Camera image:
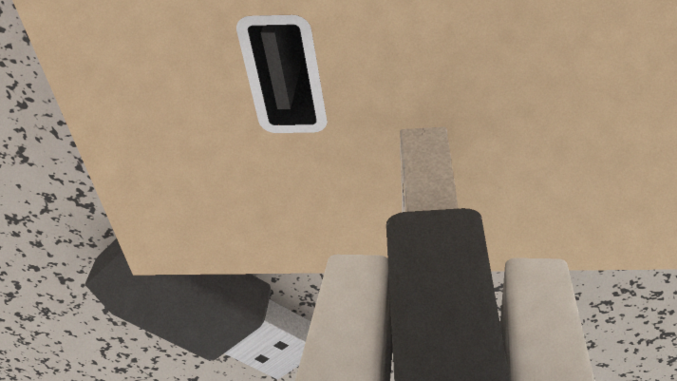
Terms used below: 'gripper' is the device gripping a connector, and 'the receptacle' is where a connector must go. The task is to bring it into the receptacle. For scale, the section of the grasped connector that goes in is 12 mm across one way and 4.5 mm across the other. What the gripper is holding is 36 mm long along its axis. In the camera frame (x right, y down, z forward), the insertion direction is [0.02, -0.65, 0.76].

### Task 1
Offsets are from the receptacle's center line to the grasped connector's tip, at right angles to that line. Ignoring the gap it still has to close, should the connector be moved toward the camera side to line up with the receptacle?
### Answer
Yes

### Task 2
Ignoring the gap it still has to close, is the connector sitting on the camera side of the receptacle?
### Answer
No

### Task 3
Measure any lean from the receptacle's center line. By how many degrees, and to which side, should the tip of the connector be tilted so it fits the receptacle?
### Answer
6° to the right

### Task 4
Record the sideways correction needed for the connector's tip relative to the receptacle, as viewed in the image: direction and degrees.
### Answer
Right, 6°

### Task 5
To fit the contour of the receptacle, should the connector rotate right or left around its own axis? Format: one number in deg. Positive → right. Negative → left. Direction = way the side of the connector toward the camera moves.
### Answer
-3
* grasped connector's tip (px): (423, 171)
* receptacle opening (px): (283, 77)
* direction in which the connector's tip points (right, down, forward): [-0.09, -0.64, 0.76]
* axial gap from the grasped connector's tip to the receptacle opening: 5.9 mm
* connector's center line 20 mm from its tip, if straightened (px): (414, 344)
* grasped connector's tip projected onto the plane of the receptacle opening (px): (425, 132)
